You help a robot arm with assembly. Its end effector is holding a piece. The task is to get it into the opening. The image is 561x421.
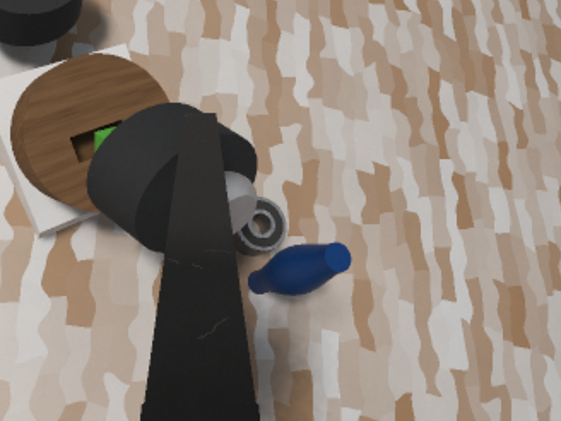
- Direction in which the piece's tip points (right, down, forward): [-0.66, -0.47, 0.59]
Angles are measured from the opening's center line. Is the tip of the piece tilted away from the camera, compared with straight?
No
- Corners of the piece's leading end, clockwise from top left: (94, 132), (142, 119), (141, 141), (94, 155)
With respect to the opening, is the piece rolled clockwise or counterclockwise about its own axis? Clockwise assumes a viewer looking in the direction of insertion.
Clockwise
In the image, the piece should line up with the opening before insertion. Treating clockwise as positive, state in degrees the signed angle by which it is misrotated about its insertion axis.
+8°
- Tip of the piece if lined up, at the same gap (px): (118, 140)
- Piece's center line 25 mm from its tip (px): (165, 169)
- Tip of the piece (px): (119, 137)
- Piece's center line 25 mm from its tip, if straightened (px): (148, 135)
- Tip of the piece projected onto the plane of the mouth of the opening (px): (102, 138)
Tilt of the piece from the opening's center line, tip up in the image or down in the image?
Up
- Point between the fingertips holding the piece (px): (200, 187)
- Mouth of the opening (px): (100, 140)
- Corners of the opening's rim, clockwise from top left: (69, 137), (121, 119), (130, 144), (79, 163)
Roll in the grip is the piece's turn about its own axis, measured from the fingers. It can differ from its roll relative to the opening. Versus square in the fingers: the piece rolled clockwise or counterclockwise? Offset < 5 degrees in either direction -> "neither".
Clockwise
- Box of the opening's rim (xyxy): [69, 119, 130, 163]
